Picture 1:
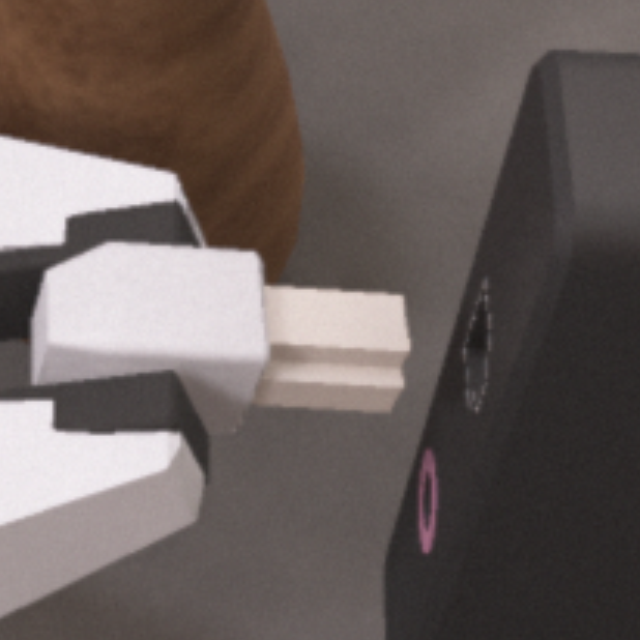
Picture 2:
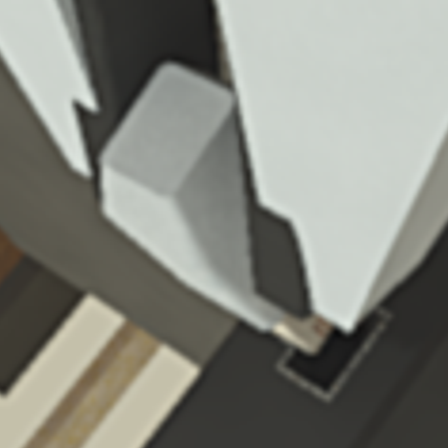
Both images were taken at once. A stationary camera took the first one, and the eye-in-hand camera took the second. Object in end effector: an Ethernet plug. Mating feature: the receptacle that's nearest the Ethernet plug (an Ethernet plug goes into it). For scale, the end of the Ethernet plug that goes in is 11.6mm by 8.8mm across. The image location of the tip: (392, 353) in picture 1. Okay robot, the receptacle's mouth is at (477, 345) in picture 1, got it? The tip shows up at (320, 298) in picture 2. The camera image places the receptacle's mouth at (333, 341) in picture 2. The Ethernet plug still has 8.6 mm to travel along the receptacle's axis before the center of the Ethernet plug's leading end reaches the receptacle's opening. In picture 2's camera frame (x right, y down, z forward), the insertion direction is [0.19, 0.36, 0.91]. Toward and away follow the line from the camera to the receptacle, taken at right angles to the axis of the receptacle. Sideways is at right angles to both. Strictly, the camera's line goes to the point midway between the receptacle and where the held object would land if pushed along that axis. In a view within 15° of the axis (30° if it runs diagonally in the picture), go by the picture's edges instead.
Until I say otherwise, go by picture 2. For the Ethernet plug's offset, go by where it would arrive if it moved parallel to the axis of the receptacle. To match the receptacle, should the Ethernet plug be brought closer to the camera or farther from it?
Closer

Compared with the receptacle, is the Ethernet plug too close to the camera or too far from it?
Too far

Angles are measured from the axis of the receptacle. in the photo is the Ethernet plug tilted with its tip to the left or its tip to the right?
right

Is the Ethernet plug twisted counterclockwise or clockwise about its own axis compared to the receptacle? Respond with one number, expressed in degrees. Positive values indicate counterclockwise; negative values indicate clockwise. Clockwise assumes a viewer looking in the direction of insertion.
0

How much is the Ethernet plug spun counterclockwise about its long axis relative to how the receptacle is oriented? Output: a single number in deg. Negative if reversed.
0
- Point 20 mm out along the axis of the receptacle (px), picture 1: (281, 335)
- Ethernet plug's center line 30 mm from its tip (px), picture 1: (103, 335)
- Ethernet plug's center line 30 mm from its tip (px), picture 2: (202, 168)
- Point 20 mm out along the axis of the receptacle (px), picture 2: (296, 260)
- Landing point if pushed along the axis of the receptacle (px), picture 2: (334, 331)
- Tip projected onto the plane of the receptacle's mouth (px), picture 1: (475, 357)

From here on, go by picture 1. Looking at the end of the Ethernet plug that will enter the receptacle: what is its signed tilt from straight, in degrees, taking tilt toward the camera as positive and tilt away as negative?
-9°

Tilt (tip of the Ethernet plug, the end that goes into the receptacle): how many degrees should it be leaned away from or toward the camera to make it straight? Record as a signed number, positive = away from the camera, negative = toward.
-9°
